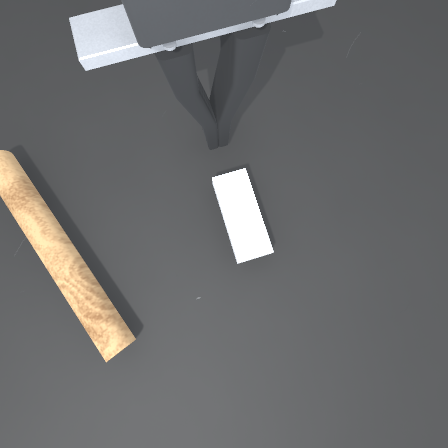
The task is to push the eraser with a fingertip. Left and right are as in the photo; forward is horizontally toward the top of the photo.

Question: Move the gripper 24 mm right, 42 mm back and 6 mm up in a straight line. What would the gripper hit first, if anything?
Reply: The eraser
